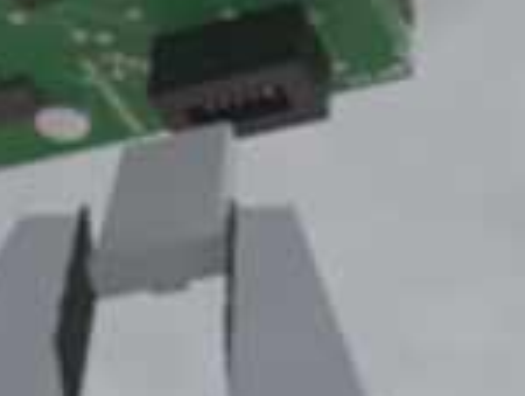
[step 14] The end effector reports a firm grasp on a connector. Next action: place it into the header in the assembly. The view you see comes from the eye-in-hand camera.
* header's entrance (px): (238, 109)
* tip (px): (181, 148)
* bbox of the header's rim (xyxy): [181, 85, 295, 131]
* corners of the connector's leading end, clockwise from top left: (124, 143), (229, 120), (239, 152), (135, 175)
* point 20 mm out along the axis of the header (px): (230, 245)
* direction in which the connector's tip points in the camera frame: [0.00, -0.40, 0.91]
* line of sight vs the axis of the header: 51.4°
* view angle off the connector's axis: 31.2°
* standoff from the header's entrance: 8.3 mm
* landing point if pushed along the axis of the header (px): (187, 94)
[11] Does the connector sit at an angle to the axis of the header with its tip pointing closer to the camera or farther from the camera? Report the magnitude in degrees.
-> farther, 22.3°
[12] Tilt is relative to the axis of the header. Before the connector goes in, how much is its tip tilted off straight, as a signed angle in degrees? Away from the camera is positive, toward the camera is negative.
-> +22.3°
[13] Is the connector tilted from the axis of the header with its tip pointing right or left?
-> right
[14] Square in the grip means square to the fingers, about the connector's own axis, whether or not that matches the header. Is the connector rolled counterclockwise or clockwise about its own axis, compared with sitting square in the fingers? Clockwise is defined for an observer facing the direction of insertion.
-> counterclockwise
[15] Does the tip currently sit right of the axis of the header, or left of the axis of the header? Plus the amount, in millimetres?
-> left, 6.6 mm
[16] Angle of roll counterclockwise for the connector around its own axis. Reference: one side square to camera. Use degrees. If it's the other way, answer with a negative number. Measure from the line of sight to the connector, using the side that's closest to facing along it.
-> 26.0
